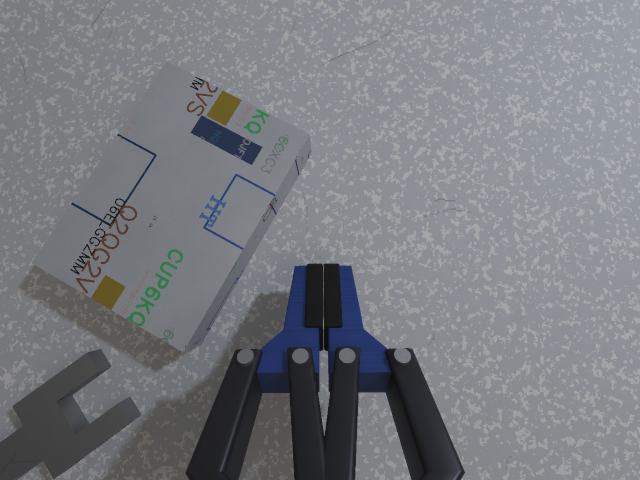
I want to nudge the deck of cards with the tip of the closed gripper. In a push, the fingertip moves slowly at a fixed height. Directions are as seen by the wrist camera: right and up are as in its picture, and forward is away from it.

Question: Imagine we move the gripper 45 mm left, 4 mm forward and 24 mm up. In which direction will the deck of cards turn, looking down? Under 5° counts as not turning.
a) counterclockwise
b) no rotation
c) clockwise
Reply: b
